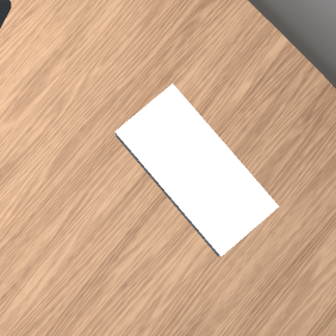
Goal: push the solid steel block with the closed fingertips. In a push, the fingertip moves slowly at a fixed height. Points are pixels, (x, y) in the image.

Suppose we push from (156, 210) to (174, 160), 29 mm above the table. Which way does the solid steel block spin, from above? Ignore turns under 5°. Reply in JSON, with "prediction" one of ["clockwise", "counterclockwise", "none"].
{"prediction": "clockwise"}
